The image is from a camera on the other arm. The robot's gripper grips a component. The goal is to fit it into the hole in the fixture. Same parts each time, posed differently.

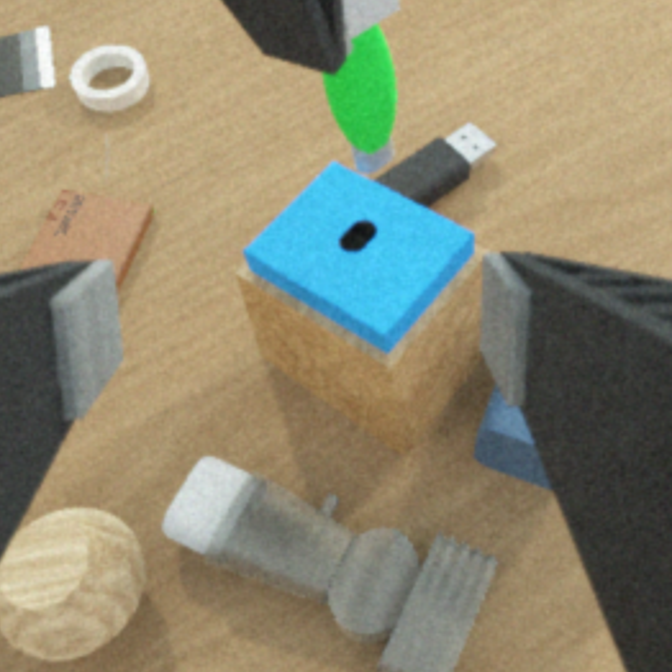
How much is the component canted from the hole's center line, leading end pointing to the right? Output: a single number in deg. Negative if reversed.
2
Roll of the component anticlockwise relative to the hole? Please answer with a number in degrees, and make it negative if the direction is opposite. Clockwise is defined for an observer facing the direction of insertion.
-15
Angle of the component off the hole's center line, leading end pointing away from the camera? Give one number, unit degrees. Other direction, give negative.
2
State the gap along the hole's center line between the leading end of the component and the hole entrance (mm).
27.7

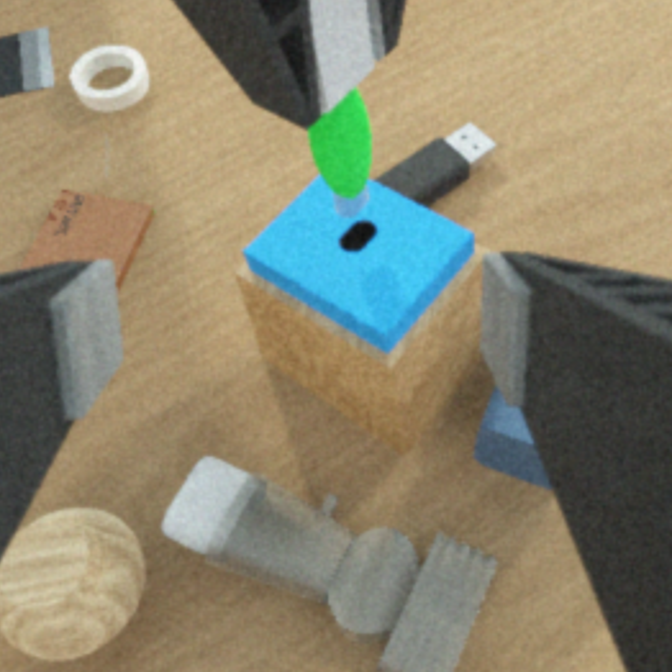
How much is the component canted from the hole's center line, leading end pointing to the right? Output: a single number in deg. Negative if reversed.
0
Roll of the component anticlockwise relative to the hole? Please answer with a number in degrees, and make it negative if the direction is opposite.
0
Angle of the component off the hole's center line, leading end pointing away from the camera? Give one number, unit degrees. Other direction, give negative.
0
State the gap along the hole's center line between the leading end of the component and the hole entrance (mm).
10.5
